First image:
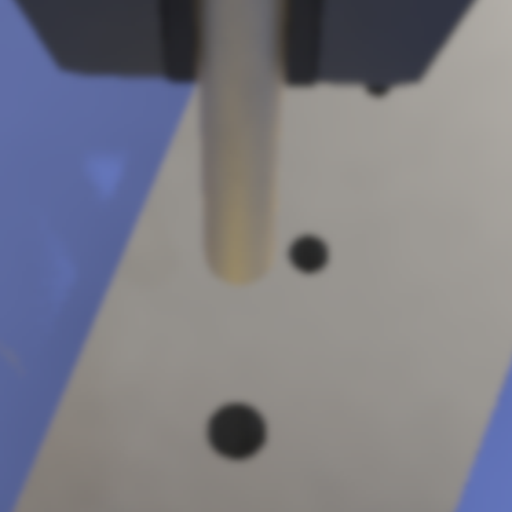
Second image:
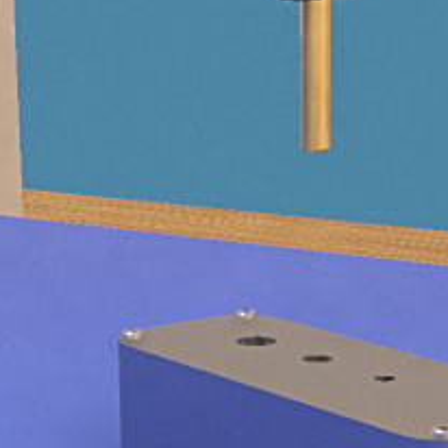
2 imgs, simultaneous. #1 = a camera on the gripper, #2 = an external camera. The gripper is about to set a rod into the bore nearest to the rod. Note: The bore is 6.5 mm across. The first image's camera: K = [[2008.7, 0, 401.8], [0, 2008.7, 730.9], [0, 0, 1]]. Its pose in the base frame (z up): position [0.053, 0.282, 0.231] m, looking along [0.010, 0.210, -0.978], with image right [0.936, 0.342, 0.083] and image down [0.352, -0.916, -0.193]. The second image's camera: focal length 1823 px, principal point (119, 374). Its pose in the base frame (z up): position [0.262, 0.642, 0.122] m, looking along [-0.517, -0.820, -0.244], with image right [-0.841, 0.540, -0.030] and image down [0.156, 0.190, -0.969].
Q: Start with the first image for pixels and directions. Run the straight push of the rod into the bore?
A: Yes. It's lined up and straight, so push it straight in.
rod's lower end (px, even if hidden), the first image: (239, 255)
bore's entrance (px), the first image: (236, 431)
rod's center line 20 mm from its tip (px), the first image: (240, 140)
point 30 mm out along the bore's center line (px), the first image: (237, 318)
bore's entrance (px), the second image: (317, 358)
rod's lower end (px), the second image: (315, 151)
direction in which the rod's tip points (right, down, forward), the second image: [0.03, 0.97, 0.24]
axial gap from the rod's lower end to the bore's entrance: 44 mm
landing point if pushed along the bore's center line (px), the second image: (316, 358)
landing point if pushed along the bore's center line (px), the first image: (238, 433)
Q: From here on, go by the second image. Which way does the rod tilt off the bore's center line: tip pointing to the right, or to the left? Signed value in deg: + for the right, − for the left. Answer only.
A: 0
